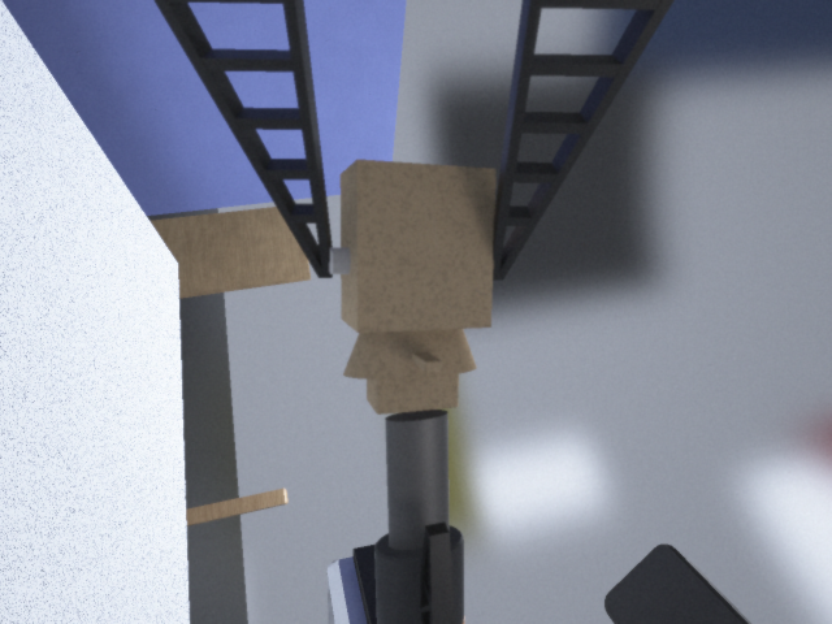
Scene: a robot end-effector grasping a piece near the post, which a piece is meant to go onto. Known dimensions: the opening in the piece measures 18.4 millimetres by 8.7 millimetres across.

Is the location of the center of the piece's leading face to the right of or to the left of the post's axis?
left

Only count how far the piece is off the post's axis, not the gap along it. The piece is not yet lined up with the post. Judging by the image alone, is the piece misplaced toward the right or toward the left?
Toward the left

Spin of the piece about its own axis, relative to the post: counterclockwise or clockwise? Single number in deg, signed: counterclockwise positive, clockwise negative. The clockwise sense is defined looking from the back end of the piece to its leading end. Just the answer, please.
0.8

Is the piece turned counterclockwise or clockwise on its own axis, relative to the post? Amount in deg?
counterclockwise, 0.8°

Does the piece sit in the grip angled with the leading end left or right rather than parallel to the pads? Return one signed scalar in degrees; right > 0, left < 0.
0.0

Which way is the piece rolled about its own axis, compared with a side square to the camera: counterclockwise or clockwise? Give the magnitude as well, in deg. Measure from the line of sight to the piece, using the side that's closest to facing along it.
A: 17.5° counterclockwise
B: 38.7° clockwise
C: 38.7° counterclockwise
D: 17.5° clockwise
A

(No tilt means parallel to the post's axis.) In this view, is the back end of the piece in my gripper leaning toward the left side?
No

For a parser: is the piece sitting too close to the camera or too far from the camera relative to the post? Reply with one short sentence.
It is too far from the camera.

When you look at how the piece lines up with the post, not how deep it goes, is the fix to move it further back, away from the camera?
No

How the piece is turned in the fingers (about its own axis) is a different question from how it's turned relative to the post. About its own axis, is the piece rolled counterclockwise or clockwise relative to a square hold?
counterclockwise
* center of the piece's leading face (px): (411, 403)
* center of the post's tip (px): (417, 415)
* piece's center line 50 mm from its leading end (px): (414, 215)
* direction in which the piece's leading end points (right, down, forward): [-0.01, 0.99, 0.13]
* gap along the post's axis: 0.27 cm
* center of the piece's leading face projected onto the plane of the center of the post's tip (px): (412, 413)
